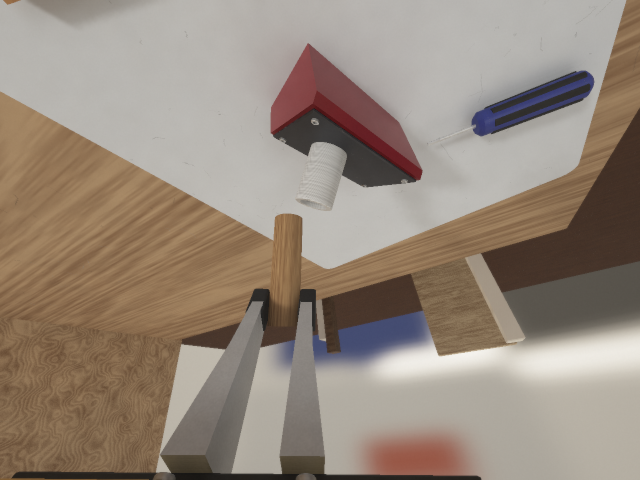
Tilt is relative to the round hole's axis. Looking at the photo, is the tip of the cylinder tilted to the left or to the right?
To the left.
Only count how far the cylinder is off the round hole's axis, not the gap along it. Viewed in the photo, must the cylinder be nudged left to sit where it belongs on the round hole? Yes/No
No
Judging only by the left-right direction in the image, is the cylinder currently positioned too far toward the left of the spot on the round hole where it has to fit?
Yes
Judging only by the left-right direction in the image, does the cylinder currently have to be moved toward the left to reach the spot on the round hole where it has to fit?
No
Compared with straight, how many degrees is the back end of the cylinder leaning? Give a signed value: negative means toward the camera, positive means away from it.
-17°
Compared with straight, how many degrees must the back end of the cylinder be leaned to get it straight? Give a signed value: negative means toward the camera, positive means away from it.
+17°
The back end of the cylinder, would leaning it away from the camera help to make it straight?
Yes
